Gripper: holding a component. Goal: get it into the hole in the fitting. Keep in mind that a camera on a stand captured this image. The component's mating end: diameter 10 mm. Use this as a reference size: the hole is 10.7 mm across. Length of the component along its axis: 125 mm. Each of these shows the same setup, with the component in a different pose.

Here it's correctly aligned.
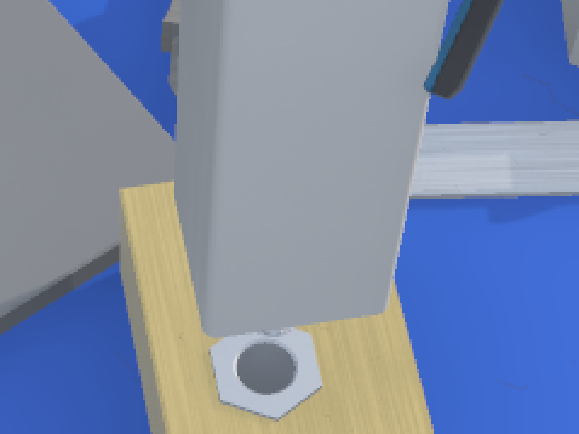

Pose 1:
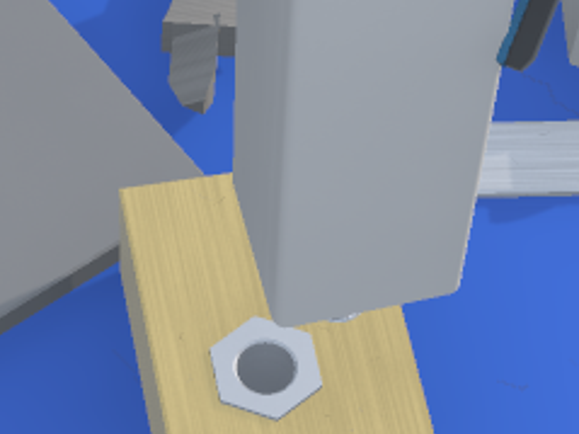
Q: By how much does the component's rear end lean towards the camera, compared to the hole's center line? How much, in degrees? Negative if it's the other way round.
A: 1
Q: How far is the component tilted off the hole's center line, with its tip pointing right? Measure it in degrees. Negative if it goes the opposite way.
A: 2
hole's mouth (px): (265, 366)
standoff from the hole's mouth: 25.0 mm

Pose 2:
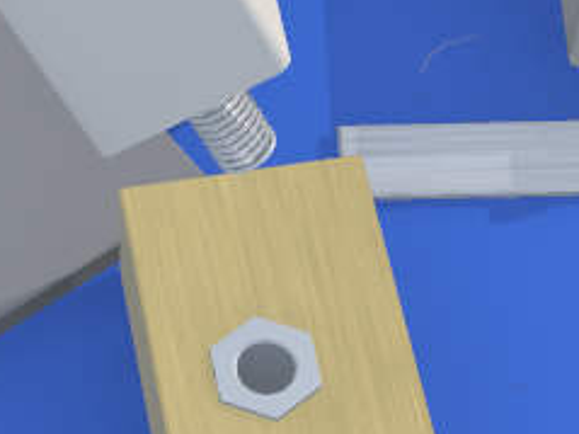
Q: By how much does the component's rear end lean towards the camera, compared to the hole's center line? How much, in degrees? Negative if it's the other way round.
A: -11
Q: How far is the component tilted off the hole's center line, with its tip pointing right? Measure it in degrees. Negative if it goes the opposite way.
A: 30
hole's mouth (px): (265, 366)
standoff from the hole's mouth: 66.8 mm

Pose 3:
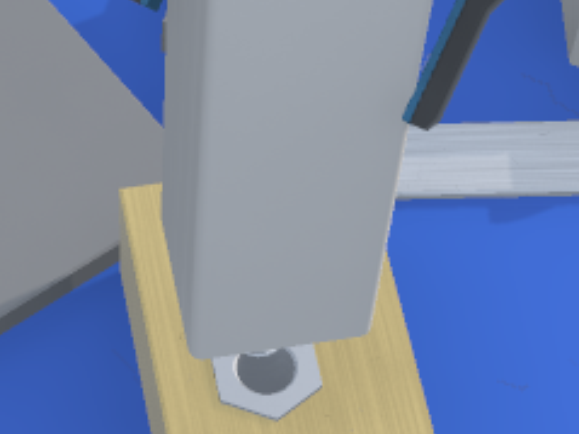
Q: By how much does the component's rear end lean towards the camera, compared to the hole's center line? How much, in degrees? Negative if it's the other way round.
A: 0
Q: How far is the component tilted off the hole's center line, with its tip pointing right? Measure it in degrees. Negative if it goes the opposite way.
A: 0
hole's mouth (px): (265, 366)
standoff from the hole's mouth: 11.6 mm

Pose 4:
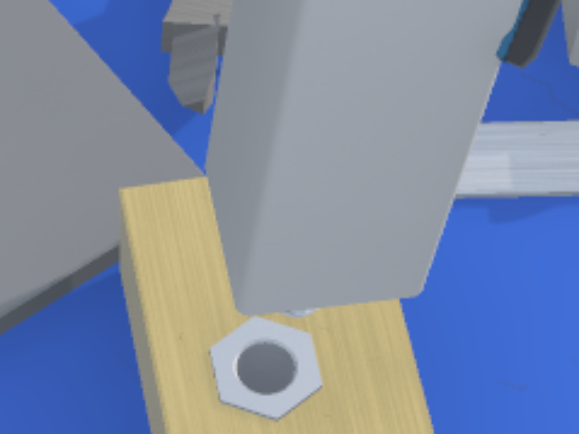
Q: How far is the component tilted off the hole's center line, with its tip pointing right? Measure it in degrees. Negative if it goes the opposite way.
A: -4
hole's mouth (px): (265, 366)
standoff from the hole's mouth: 25.4 mm

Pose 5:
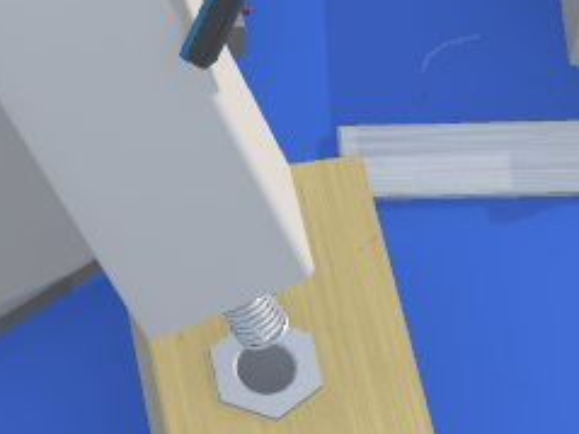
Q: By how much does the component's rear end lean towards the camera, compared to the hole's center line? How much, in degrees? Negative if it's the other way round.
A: -11
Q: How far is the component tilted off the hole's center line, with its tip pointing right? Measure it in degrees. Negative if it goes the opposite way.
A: 25
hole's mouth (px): (265, 366)
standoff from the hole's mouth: 10.4 mm

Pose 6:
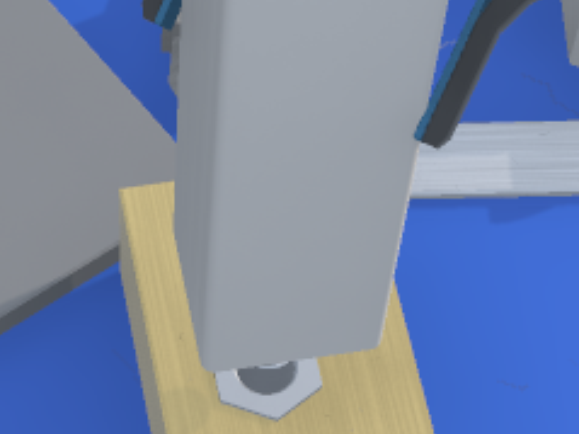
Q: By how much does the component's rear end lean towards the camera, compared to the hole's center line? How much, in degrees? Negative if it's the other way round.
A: 0
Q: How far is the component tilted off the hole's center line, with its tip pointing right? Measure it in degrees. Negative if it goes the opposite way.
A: 0
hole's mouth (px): (265, 366)
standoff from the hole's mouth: 7.2 mm

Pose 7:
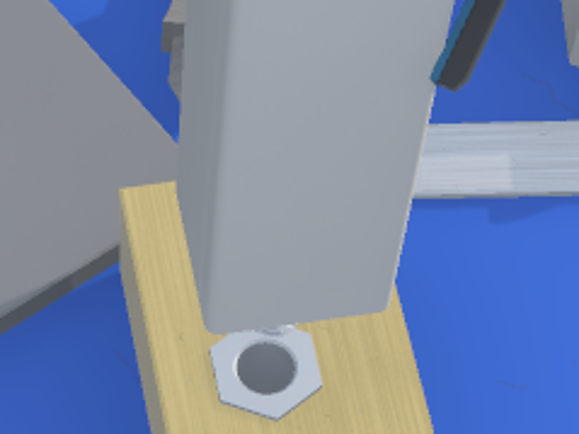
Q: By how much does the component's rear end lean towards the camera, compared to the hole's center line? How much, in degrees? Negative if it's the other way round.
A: -1
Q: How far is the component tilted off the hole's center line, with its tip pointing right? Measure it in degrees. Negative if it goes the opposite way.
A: 0
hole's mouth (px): (265, 366)
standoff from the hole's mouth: 18.6 mm
